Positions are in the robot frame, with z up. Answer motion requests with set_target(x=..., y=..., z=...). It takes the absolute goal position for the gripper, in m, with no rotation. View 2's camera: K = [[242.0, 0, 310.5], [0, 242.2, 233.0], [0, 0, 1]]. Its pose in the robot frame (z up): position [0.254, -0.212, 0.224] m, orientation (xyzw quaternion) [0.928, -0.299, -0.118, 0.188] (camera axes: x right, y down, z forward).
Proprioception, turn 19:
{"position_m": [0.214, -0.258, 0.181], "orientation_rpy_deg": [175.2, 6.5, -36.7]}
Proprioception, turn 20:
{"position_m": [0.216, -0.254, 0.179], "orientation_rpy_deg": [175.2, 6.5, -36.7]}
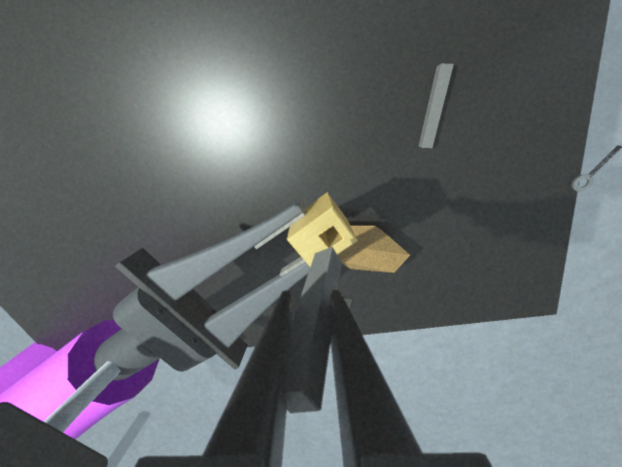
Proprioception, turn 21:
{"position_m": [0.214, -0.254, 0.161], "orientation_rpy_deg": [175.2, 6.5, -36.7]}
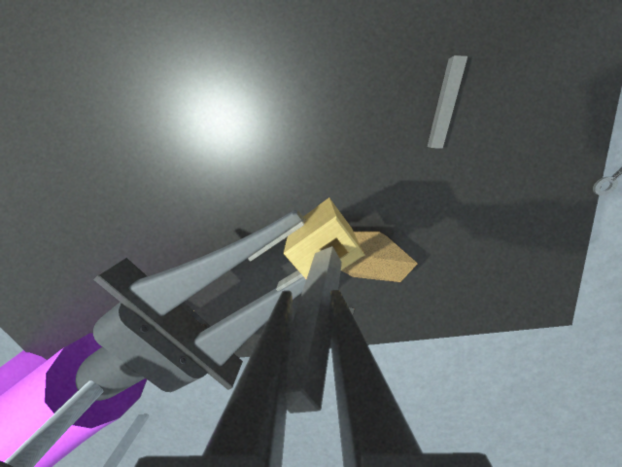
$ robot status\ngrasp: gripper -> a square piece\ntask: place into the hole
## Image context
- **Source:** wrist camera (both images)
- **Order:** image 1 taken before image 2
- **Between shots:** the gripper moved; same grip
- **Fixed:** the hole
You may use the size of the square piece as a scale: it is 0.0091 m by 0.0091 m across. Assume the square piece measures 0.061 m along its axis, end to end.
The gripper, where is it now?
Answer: [0.214, -0.254, 0.161]
